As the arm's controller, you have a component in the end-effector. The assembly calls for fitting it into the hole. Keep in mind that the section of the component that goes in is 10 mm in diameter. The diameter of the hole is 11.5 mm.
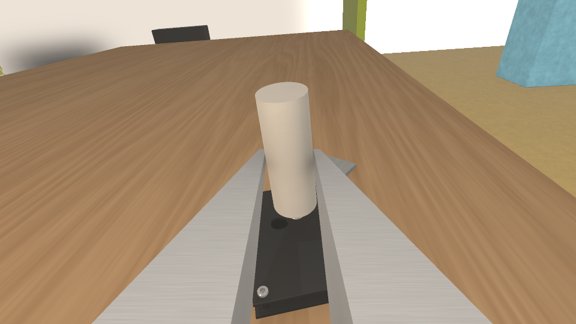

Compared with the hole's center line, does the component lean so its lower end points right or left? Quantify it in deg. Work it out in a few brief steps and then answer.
Lower end at [296, 213]
50 mm back along its center line: [288, 145]
If it were straight, that would be at [290, 140]
The difference has a component of 3.6 px left
At about 1.95 px/mm, that's 3.6 / 1.95 = 1.8 mm
Its top leans asin(1.8 / 50) = 2° that way, so its lower end points right
Final answer: Right, 2°
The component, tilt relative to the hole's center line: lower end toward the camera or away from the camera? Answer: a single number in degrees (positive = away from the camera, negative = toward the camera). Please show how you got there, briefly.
If it were straight, the component would be seen about 49° from end-on
It's seen about 43° from end-on
Its top leans 49 - 43 = 6° toward the camera, so its lower end points away from the camera
Final answer: 6
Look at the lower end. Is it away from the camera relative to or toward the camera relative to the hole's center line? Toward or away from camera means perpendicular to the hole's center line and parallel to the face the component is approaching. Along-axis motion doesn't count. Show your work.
Lower end at [296, 213], hole at [279, 223]
Gap along the axis ≈ 12.1 mm
Pushed straight in, it lands at [297, 228]
Its miss has a component of 7.2 px toward the camera
Scale that way ≈ 1.09 px/mm
Offset = 7.2 / 1.09 = 6.6 mm
Final answer: Toward
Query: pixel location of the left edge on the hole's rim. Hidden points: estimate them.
[270, 224]
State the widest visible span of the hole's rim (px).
18 px
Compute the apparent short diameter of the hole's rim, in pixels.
12 px
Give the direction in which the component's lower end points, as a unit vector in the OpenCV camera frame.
[0.10, 0.80, 0.59]
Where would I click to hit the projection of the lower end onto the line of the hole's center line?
[277, 208]
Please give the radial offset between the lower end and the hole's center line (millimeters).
13.2 mm
